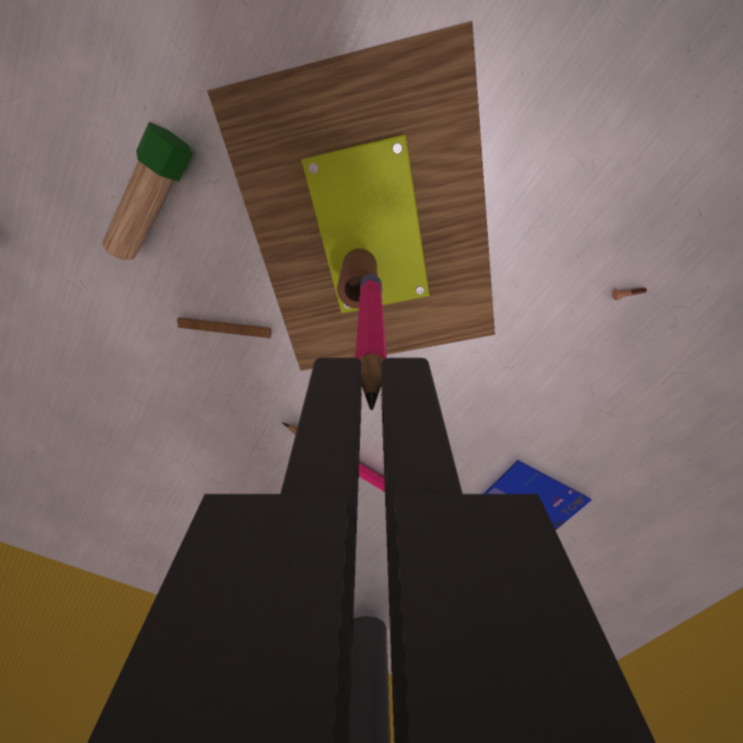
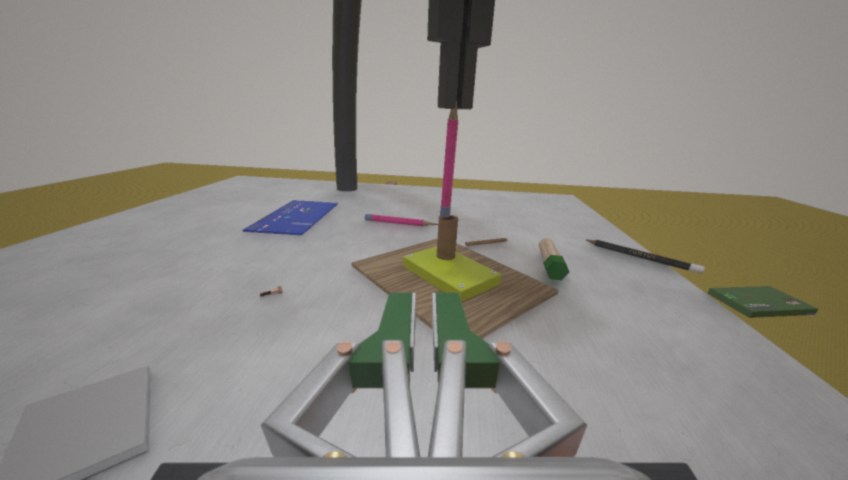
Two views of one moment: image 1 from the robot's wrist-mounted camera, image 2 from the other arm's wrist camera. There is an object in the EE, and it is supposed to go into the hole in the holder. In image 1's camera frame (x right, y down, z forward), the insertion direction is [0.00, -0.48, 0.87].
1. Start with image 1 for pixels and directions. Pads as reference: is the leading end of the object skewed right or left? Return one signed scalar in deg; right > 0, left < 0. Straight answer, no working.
-0.1

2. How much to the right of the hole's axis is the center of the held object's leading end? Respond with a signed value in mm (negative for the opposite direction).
+6.8

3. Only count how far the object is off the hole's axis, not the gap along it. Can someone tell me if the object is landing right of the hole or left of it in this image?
It's landing right of it.

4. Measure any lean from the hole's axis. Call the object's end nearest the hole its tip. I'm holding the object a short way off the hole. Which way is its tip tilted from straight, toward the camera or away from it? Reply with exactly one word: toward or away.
away

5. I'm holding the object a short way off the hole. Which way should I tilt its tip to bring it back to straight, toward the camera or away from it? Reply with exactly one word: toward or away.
toward

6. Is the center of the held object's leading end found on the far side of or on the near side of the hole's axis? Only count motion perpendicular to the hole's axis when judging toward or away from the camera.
near side
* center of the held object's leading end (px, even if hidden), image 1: (371,283)
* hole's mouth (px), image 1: (357,289)
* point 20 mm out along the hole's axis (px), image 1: (356,302)
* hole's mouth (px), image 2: (448,217)
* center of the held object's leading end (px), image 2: (444,216)
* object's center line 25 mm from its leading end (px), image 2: (446,192)
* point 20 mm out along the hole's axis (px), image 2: (449,199)
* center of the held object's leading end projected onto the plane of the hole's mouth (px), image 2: (444,219)
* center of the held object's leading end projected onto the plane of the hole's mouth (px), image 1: (371,281)
